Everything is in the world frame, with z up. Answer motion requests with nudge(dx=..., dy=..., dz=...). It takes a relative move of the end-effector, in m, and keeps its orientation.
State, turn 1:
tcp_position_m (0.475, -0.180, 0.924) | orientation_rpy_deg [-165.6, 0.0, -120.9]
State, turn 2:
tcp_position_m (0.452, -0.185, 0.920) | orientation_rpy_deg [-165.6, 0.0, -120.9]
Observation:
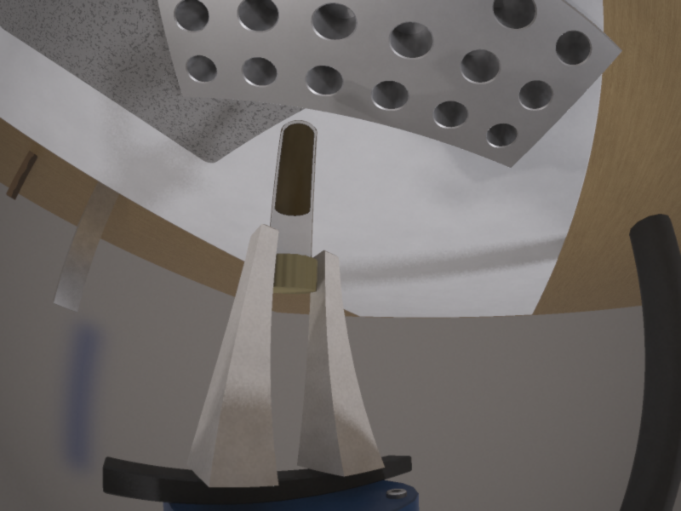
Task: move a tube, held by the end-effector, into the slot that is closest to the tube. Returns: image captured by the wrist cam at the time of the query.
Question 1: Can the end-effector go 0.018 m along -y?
nudge(dx=0.000, dy=-0.018, dz=0.000)
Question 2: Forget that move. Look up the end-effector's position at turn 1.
(0.475, -0.180, 0.924)
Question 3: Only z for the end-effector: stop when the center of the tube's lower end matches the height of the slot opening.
nudge(dx=0.000, dy=0.000, dz=-0.034)
